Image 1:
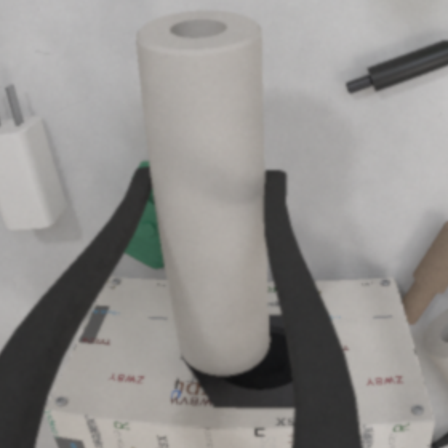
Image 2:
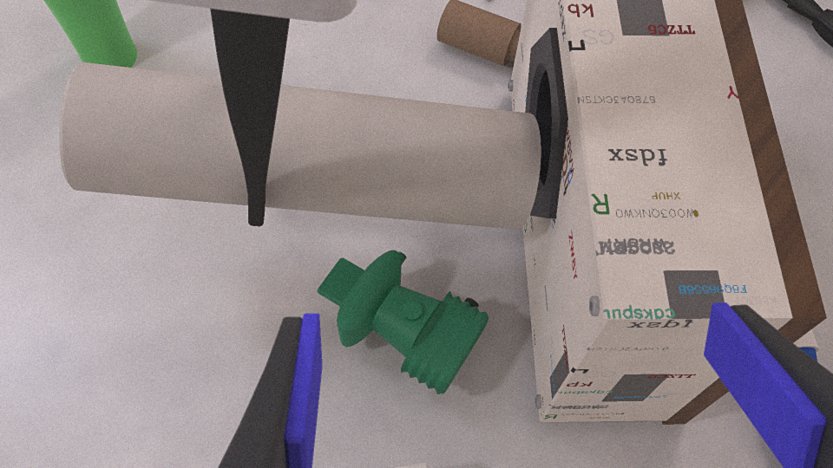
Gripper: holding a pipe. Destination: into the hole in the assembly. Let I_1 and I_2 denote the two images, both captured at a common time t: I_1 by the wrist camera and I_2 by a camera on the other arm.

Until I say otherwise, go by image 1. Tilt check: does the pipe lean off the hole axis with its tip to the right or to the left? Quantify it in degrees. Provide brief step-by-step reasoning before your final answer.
Tip at (223, 340)
50 mm back along its center line: (214, 247)
If it were straight, that would be at (214, 234)
The difference has a component of 0.1 px to the right
At about 2.86 px/mm, that's 0.1 / 2.86 = 0.0 mm
Its tail end leans asin(0.0 / 50) = 0° that way
Final answer: 0°
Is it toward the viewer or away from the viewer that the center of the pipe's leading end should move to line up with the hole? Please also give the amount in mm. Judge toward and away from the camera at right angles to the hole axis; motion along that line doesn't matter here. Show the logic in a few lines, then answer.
Image 1: tip at (223, 340), hole at (261, 355)
Image 2: tip at (522, 171), hole at (539, 128)
Let g be the gap along the axis, d the offset away from image 1's camera, and s the offset to the right in image 1
s ≈ -14.1 mm
In image 1 it looks 6.8 mm out along the axis: 0.74 g + 0.67 d + 0.03 s = 6.8
In image 2 it looks 5.0 mm out along the axis: 0.98 g + 0.13 d + 0.12 s = 5.0
Solving: g = 6.3 mm, d = 3.8 mm
Final answer: 3.8 mm toward
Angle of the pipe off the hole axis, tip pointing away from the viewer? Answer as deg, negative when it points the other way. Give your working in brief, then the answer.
If it were straight, the pipe would be seen about 50° from end-on
It's seen about 40° from end-on
Its tail end leans 50 - 40 = 10° toward the viewer, so its tip points away from the viewer
Final answer: 10
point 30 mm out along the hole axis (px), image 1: (257, 297)
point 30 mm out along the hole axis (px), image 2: (443, 128)
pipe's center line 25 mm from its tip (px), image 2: (442, 163)
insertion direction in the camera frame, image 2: [1.00, -0.01, 0.03]
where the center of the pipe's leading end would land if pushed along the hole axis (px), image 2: (542, 171)
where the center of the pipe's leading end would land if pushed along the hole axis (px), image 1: (225, 351)
